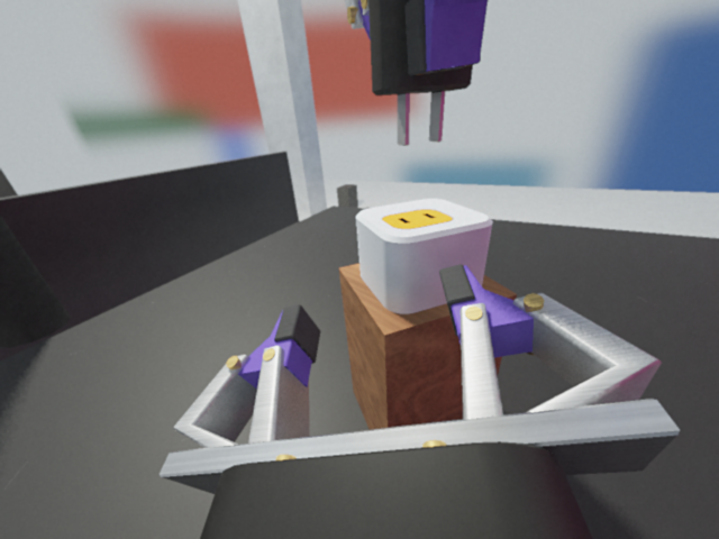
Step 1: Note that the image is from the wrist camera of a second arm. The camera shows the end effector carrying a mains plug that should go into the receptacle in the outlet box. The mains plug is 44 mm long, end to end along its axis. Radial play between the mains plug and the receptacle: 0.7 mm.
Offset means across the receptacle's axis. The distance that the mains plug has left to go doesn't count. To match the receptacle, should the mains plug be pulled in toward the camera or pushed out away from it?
Pushed out

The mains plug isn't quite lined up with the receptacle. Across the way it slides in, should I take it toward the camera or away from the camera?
away

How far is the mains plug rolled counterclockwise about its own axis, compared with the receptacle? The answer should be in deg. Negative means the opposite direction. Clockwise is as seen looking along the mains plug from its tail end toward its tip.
-1.1

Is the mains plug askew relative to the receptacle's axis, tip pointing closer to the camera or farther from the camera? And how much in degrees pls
farther, 1.1°

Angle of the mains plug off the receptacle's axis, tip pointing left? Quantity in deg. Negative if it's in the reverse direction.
0.2

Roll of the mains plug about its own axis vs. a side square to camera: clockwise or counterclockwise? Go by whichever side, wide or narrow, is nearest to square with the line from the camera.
counterclockwise
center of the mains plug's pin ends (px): (419, 143)
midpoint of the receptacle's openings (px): (416, 218)
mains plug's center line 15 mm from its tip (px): (421, 92)
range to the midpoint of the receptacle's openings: 13.0 cm
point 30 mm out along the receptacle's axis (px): (418, 144)
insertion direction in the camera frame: [0.07, 0.87, 0.48]
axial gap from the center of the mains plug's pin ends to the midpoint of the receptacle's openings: 31.1 mm
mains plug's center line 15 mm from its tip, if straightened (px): (420, 92)
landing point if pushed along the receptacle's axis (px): (416, 228)
